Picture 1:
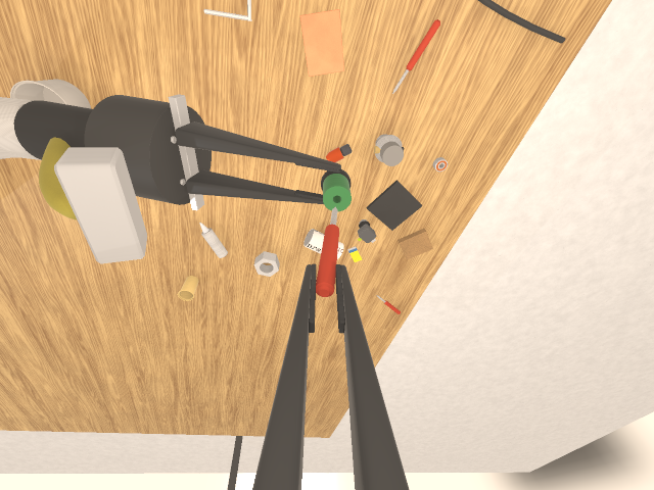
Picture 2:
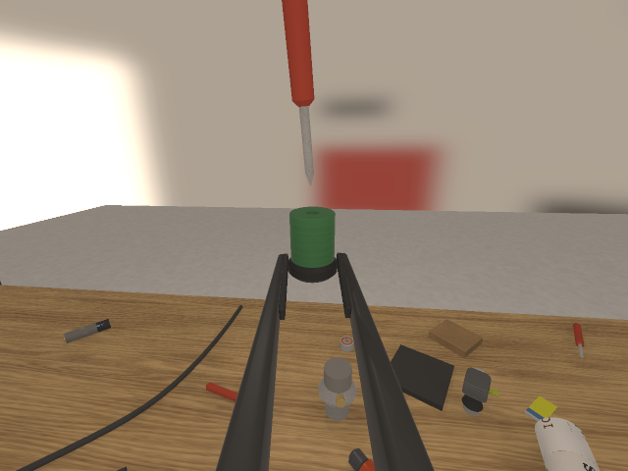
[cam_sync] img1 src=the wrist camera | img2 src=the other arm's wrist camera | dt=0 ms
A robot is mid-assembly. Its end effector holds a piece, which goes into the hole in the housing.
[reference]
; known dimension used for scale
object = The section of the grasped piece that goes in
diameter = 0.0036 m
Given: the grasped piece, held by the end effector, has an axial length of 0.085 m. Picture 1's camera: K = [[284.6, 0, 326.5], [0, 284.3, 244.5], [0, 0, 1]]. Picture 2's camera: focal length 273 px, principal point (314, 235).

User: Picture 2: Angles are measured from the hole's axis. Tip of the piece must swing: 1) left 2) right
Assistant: 1

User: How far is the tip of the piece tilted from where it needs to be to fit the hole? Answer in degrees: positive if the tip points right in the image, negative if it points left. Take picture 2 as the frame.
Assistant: +4.3°

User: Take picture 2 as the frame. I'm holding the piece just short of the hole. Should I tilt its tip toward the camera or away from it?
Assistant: Toward the camera.

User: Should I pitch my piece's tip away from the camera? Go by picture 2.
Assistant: No.

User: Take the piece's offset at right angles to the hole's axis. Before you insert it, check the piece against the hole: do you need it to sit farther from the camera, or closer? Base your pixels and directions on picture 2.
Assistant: Farther

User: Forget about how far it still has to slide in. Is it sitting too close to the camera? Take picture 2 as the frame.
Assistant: Yes

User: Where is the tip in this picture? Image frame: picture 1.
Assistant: (335, 207)

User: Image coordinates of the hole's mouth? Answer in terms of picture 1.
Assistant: (337, 199)

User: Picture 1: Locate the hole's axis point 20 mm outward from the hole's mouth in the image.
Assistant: (338, 214)

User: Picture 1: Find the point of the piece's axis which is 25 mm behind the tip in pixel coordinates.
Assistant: (333, 225)

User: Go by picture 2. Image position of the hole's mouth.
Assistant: (312, 212)

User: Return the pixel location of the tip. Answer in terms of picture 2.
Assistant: (310, 185)

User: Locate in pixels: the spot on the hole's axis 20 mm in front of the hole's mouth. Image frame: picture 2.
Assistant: (312, 165)

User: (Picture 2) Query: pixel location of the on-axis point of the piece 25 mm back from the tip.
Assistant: (305, 120)

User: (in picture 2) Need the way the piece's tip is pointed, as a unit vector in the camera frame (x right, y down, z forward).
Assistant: [0.08, 0.89, 0.45]

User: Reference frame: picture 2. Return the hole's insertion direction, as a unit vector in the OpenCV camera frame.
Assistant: [0.00, 0.93, 0.36]

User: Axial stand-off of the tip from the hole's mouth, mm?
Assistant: 12.0 mm

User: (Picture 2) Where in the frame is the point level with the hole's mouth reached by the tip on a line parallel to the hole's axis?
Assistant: (310, 213)

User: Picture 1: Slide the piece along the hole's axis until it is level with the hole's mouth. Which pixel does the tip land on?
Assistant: (334, 198)

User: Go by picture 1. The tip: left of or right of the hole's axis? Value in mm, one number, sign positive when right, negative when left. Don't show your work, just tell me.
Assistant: -1.6
